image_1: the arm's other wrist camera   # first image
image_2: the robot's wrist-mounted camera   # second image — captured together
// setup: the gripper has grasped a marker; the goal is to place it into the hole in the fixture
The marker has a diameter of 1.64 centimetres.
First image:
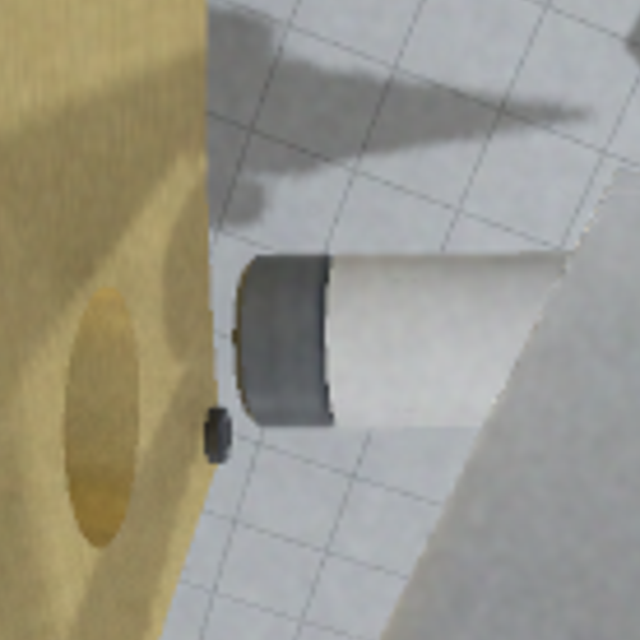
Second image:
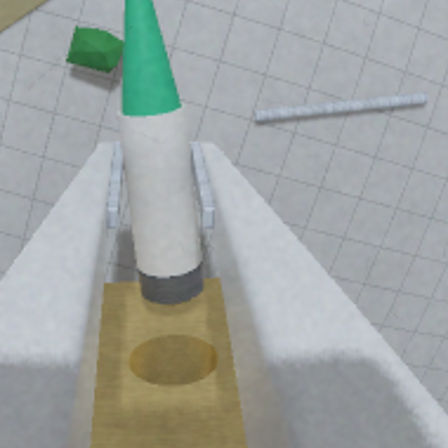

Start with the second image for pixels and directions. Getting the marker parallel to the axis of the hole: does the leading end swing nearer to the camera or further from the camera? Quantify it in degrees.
1 degree nearer

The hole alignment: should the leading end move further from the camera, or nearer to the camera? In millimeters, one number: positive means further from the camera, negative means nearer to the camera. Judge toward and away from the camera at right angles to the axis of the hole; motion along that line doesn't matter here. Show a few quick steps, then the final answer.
The second image: leading end at (172, 291), hole at (173, 359)
The first image: leading end at (250, 341), hole at (105, 417)
Let g be the gap along the axis, d the offset away from the second image's camera, and s the offset to the right in the second image
s ≈ 0.5 mm
In the second image it looks 17.6 mm out along the axis: 0.82 g + 0.58 d = 17.6
In the first image it looks -8.0 mm across the axis (down is positive): -0.5 d + 0.87 s = -8.0
Solving: g = 9.5 mm, d = 16.9 mm
Answer: -16.9

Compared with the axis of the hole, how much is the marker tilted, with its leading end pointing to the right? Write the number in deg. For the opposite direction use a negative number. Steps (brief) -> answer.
Leading end at (172, 291)
50 mm back along its center line: (150, 100)
If it were straight, that would be at (164, 99)
The difference has a component of 13.8 px to the left
At about 4.32 px/mm, that's 13.8 / 4.32 = 3.2 mm
Its back end leans asin(3.2 / 50) = 4° that way, so its leading end points to the right
Answer: 4

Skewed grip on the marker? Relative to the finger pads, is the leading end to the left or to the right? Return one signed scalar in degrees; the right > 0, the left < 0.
7
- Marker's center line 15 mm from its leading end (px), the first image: (404, 340)
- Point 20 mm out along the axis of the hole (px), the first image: (337, 431)
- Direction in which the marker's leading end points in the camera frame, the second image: [0.12, 0.96, 0.25]
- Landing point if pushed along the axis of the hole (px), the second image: (174, 322)
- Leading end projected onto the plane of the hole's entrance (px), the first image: (155, 336)

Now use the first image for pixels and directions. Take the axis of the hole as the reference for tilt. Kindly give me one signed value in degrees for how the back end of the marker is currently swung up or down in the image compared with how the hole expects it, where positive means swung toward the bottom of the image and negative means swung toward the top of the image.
-3°

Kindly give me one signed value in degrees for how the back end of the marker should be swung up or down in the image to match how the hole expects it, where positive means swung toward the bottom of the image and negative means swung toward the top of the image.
+3°
